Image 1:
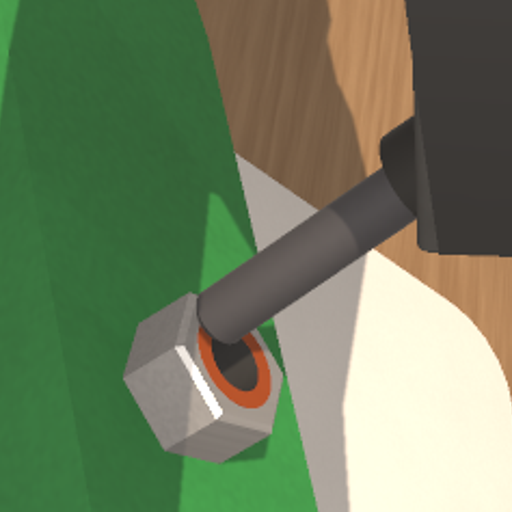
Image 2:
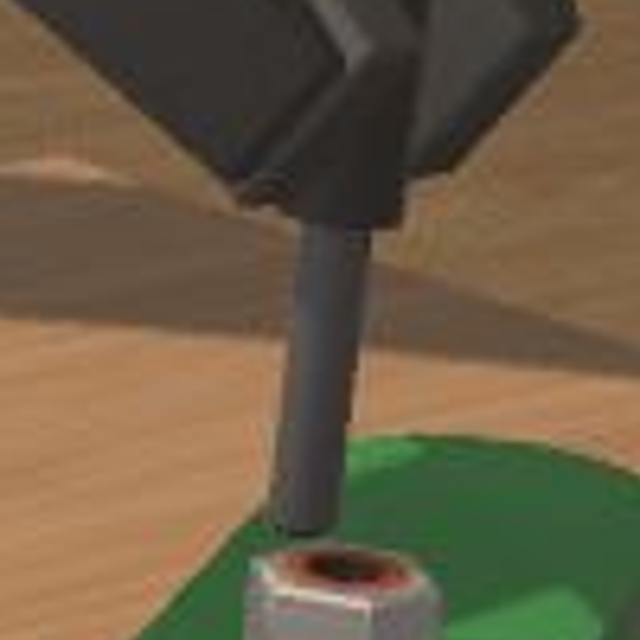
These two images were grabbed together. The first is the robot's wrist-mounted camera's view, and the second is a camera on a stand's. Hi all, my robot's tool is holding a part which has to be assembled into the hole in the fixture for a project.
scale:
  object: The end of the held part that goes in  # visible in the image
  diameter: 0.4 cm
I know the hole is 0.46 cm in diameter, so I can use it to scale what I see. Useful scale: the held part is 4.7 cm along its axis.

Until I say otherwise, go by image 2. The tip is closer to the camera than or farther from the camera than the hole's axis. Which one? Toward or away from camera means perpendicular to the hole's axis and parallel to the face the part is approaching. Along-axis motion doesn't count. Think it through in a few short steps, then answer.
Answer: Image 2: tip at x=300, y=532, hole at x=346, y=570
Image 1: tip at x=211, y=321, hole at x=234, y=360
Let g be the gap along the axis, d the offset away from image 2's camera, and s the offset to the right in image 2
s ≈ -2.7 mm
In image 2 it looks 1.8 mm out along the axis: 0.95 g + 0.31 d = 1.8
In image 1 it looks -3.0 mm across the axis (down is positive): -0.95 d + 0.3 s = -3.0
Solving: g = 1.1 mm, d = 2.3 mm
So: farther
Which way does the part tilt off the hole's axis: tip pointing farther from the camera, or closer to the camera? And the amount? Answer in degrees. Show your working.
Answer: If it were straight, the part would be seen about 72° from end-on
It's seen about 75° from end-on
Its rear end leans 75 - 72 = 3° farther from the camera, so its tip points closer to the camera
So: closer, 3°
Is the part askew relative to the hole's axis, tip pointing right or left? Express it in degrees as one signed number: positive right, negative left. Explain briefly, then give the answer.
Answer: Tip at x=300, y=532
20 mm back along its center line: x=343, y=179
If it were straight, that would be at x=335, y=183
The difference has a component of 8.3 px right
At about 18.24 px/mm, that's 8.3 / 18.24 = 0.5 mm
Its rear end leans asin(0.5 / 20) = 1° that way, so its tip points left
So: -1
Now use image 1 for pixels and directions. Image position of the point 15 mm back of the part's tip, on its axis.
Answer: x=381, y=205
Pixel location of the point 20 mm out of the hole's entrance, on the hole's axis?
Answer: x=465, y=223
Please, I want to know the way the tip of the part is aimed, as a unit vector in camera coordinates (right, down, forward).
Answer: [-0.77, 0.54, 0.34]
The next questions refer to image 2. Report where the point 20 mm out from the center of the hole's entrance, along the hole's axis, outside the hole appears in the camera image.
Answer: x=381, y=220
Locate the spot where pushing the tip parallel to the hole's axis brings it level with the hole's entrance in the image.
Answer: x=298, y=552
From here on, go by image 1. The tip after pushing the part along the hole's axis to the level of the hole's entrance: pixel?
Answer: x=198, y=329
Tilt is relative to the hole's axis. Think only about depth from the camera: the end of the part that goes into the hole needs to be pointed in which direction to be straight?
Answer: Away from the camera
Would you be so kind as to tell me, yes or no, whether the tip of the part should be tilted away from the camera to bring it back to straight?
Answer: Yes
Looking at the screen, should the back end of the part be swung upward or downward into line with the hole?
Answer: downward
